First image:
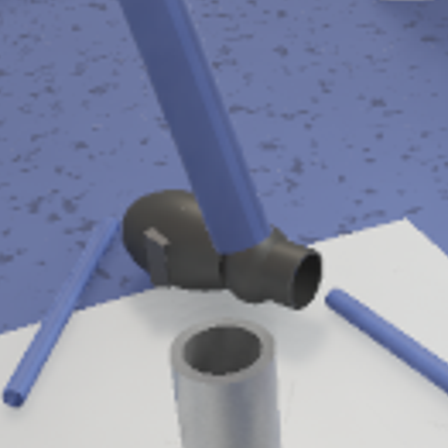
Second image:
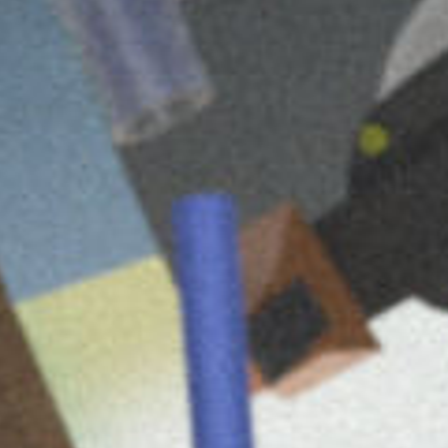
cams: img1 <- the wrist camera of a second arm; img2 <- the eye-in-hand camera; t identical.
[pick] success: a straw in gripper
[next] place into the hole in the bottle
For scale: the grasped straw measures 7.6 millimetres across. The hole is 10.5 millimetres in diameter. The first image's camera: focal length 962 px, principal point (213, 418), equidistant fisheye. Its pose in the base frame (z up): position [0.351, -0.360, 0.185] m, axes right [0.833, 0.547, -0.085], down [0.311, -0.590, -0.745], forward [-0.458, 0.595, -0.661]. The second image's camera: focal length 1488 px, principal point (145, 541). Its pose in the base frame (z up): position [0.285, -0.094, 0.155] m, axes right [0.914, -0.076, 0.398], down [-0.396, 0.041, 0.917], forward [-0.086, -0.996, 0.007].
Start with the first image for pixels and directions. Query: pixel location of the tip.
(243, 239)
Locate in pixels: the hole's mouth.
(222, 349)
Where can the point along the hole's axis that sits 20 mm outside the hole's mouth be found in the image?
(208, 215)
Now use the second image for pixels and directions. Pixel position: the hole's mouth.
(162, 115)
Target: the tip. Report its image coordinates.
(203, 202)
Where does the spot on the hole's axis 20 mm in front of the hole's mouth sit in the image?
(226, 264)
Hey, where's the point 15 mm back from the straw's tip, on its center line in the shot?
(213, 328)
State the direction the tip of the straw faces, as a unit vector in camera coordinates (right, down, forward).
[-0.08, -1.00, -0.02]
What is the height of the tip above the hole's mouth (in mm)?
13
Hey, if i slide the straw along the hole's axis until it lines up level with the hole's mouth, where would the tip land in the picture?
(159, 101)
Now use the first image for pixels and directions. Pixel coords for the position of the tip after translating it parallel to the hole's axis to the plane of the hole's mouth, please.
(249, 322)
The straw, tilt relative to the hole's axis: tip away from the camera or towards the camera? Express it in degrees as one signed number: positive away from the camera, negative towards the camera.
-12
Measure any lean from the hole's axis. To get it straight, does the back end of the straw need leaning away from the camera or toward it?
Toward the camera
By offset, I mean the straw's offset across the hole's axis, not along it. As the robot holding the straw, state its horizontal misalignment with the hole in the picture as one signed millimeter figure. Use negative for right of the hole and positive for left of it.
-4 mm
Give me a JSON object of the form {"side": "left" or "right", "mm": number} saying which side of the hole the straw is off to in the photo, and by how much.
{"side": "right", "mm": 4}
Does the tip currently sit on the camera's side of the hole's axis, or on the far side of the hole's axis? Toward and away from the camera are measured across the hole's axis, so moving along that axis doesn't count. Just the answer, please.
far side
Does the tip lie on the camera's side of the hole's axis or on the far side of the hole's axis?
far side
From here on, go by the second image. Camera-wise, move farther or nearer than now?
Farther
